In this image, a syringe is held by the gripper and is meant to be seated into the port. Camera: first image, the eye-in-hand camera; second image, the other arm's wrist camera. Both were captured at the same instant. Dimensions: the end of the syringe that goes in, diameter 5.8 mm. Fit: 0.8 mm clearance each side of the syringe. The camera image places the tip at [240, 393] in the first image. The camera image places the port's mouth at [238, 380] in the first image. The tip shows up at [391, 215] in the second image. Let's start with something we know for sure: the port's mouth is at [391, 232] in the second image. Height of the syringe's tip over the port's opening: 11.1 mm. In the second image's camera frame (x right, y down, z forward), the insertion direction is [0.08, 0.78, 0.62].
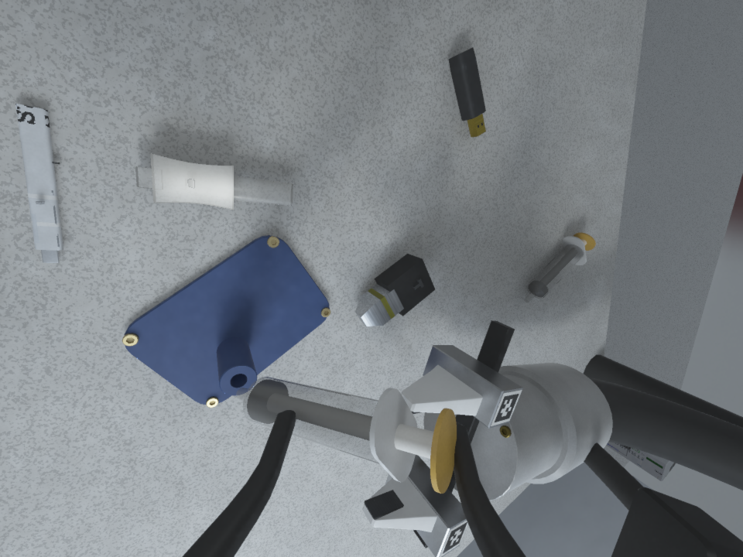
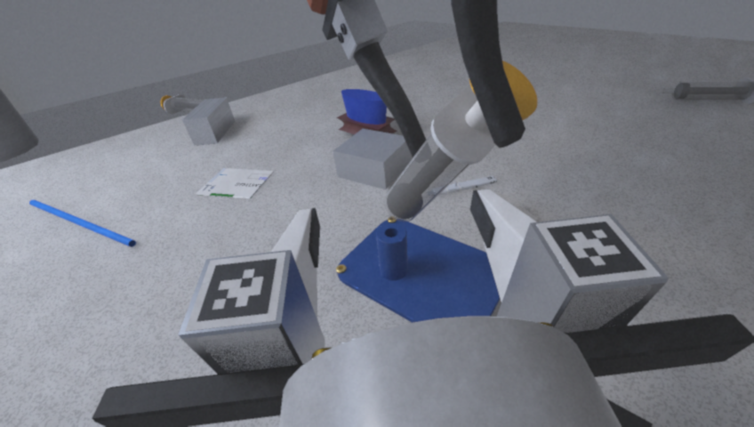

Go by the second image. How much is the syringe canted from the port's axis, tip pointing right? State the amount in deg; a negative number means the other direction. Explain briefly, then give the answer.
Tip at [391, 215]
50 mm back along its center line: [437, 164]
If it were straight, that would be at [386, 123]
The difference has a component of 46.2 px right
At about 2.48 px/mm, that's 46.2 / 2.48 = 18.6 mm
Its tail end leans asin(18.6 / 50) = 22° that way, so its tip points left
Answer: -22
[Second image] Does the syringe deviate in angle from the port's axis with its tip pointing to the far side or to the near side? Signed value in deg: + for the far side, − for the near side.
+27
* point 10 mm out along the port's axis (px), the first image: [241, 393]
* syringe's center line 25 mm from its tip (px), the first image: [281, 404]
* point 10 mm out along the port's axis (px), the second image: [390, 218]
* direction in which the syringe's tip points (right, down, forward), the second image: [-0.31, 0.40, 0.86]
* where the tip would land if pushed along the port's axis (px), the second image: [392, 231]
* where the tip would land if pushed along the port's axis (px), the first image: [238, 379]
